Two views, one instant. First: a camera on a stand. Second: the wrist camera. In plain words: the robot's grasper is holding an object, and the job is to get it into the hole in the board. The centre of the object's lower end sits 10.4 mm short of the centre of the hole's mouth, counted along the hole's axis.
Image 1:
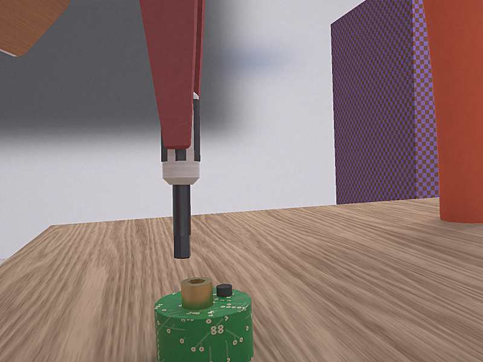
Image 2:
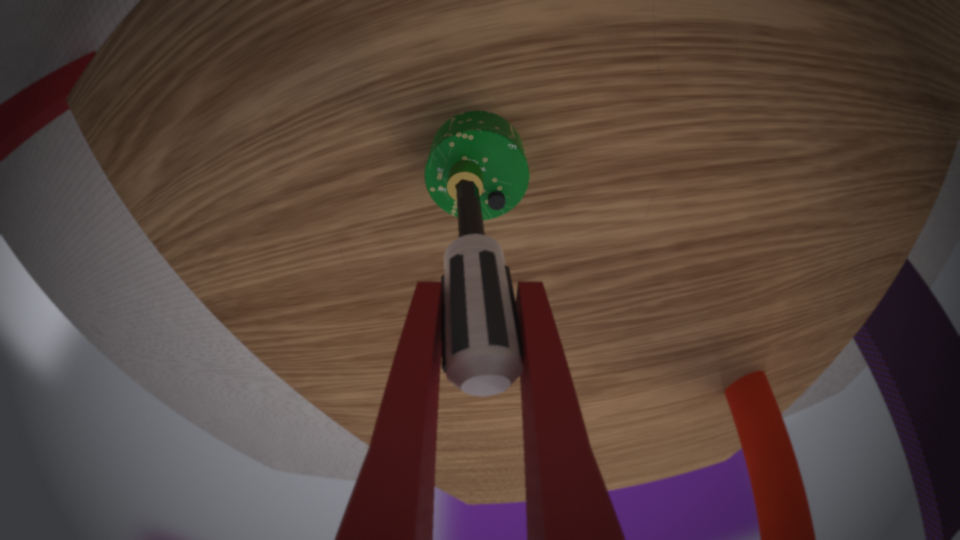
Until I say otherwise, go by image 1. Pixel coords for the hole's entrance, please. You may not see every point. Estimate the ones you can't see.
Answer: x=196, y=281
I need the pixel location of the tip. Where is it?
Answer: x=182, y=257
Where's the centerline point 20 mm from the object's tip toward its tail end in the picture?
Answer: x=181, y=212
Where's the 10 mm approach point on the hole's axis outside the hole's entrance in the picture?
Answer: x=195, y=258
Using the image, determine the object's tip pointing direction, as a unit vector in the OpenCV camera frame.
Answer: [0.02, 1.00, -0.02]
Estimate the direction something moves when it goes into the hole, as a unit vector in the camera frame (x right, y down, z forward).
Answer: [0.04, 1.00, 0.06]
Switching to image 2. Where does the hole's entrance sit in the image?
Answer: x=465, y=187
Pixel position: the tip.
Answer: x=467, y=188
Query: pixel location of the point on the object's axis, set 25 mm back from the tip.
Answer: x=471, y=233
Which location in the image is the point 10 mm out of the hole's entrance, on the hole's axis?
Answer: x=464, y=201
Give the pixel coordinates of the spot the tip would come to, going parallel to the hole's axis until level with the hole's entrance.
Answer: x=468, y=174
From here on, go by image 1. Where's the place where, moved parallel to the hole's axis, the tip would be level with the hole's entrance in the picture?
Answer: x=183, y=281
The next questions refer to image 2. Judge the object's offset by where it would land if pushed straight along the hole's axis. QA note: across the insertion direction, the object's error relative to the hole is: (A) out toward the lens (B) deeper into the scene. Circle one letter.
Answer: A
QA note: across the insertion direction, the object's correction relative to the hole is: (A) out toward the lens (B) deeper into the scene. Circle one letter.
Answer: B
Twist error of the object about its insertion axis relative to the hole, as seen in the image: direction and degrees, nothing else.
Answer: counterclockwise 16°
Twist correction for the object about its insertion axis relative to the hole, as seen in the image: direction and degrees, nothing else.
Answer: clockwise 16°
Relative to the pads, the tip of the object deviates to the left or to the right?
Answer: left
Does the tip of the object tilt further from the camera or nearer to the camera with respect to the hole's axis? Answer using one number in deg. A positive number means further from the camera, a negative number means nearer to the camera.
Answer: -1
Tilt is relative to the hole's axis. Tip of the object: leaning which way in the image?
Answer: Left
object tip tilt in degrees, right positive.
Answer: -4
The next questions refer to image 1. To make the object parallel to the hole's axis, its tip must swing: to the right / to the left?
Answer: right
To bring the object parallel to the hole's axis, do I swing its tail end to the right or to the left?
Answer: left
